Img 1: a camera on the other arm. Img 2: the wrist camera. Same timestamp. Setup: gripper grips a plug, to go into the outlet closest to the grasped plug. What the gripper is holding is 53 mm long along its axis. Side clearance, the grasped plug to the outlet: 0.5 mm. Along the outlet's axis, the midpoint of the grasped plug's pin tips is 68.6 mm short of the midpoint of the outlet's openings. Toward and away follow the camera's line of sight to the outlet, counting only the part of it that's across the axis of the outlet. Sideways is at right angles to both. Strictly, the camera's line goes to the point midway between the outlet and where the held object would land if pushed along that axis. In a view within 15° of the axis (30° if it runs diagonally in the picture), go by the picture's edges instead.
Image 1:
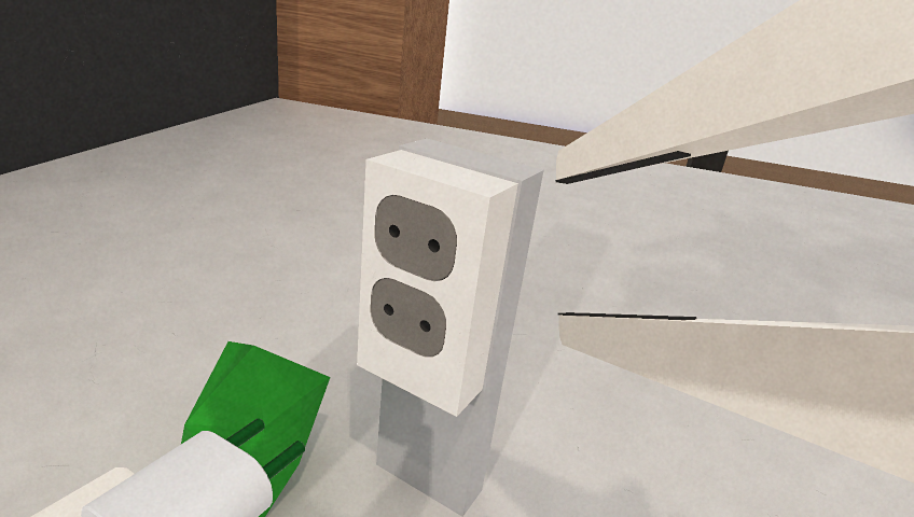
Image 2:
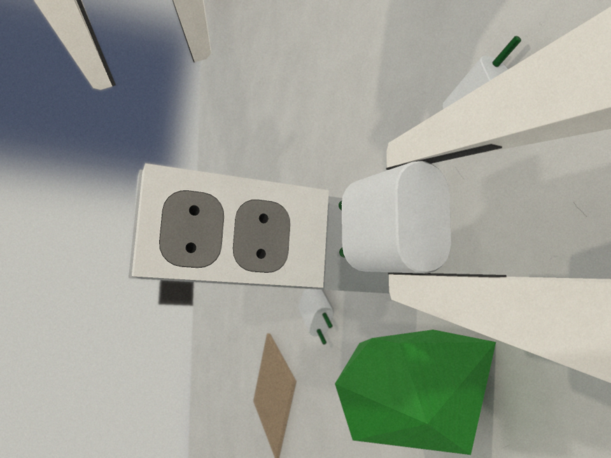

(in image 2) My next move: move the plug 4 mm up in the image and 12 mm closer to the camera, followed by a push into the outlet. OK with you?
No. Roll the plug 5 degrees clockwise, as seen from its back end. Then make that move, and push it straight in.

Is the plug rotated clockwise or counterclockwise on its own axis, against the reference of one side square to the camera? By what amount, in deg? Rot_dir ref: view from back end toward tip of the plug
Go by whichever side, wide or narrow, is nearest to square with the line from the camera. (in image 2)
9 degrees clockwise
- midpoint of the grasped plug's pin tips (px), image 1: [281, 434]
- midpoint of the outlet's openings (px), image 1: [406, 317]
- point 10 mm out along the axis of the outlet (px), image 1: [392, 327]
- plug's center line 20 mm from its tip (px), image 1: [229, 471]
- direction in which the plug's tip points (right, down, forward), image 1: [0.52, -0.32, 0.79]
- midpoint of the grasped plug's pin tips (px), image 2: [343, 228]
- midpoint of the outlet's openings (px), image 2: [262, 236]
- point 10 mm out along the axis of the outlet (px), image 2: [268, 234]
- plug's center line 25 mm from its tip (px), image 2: [375, 224]
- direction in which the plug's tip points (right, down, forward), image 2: [-0.38, 0.07, 0.92]
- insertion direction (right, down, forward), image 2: [-0.38, 0.08, 0.92]
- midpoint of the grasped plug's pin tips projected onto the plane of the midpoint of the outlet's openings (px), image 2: [284, 239]
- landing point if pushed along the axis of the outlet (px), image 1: [403, 342]

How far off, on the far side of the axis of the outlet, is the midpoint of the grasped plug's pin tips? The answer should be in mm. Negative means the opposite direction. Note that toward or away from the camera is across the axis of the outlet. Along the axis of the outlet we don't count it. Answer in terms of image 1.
10

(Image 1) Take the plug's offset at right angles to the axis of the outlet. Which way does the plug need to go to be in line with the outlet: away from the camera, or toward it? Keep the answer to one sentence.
It needs to go toward the camera.
